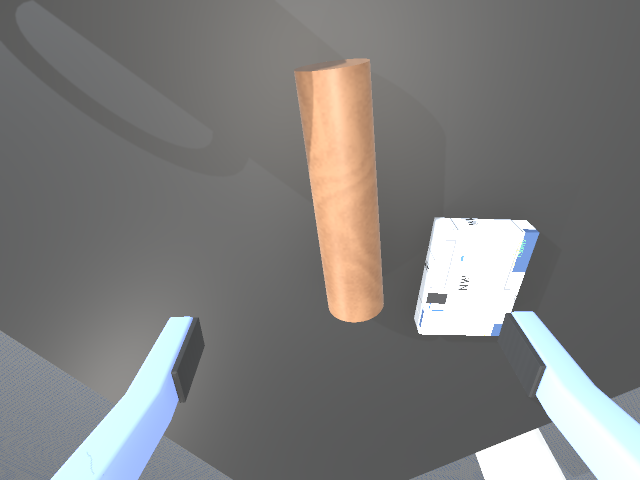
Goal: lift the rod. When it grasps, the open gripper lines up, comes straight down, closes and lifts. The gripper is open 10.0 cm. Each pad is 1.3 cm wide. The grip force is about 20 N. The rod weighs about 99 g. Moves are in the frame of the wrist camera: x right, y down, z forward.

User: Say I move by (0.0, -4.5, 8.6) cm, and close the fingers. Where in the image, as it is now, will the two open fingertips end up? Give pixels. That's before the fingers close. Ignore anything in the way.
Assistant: (249, 214) and (429, 211)

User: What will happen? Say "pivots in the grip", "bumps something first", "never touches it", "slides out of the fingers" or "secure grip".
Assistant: slides out of the fingers

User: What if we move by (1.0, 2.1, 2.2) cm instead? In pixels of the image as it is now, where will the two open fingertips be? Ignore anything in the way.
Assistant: (245, 371) and (501, 367)

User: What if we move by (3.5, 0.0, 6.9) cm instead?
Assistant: (311, 299) and (506, 296)

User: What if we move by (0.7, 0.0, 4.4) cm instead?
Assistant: (247, 308) and (470, 304)

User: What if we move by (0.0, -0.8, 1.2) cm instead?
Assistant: (212, 301) and (485, 297)

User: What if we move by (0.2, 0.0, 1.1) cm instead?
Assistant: (216, 324) and (493, 320)

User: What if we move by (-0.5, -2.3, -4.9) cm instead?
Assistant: (108, 274) and (586, 266)

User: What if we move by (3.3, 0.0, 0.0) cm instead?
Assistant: (299, 331) and (597, 326)
